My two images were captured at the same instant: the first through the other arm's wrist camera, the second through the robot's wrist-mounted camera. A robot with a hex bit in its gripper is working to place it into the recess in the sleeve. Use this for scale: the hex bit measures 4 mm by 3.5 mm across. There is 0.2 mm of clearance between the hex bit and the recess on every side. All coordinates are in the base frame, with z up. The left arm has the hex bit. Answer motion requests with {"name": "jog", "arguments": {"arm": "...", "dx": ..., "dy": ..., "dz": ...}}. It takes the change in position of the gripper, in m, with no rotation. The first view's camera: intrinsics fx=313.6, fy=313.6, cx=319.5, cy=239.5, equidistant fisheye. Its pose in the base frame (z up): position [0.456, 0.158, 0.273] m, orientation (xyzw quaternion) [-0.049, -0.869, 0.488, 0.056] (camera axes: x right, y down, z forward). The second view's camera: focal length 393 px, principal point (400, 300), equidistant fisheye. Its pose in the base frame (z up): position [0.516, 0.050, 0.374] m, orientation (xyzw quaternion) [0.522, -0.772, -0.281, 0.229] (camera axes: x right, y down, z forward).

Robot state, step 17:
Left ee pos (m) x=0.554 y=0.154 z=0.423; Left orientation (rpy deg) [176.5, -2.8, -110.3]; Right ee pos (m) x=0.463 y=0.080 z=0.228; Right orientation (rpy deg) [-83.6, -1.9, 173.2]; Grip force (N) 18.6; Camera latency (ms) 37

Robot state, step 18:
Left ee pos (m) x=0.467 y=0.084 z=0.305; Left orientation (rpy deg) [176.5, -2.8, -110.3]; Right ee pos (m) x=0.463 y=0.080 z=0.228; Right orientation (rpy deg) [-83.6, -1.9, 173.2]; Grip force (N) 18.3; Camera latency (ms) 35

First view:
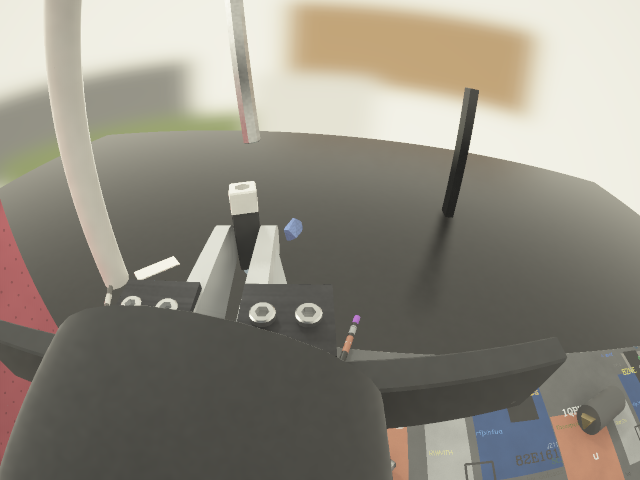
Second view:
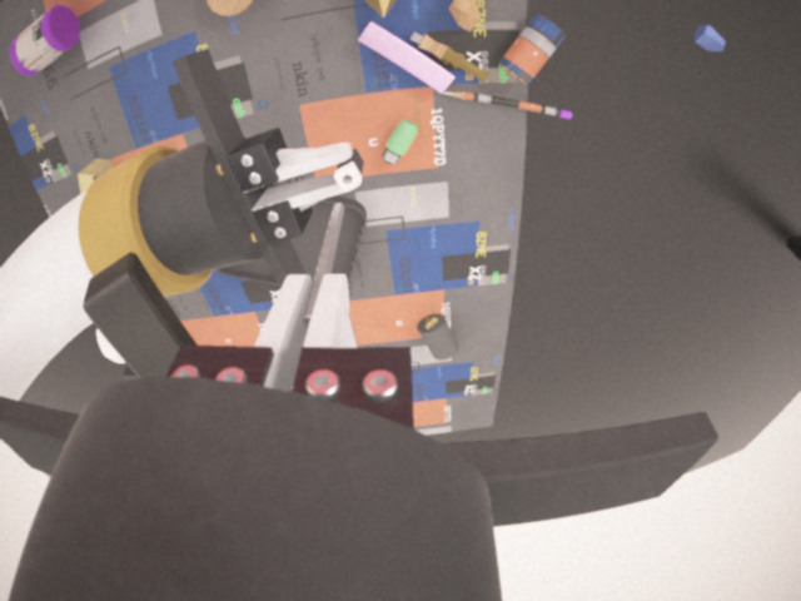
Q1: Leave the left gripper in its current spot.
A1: {"name": "jog", "arguments": {"arm": "left", "dx": 0.000, "dy": 0.000, "dz": 0.000}}
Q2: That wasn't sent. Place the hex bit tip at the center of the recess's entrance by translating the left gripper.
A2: {"name": "jog", "arguments": {"arm": "left", "dx": 0.003, "dy": -0.004, "dz": -0.013}}
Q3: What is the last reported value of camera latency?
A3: 35 ms
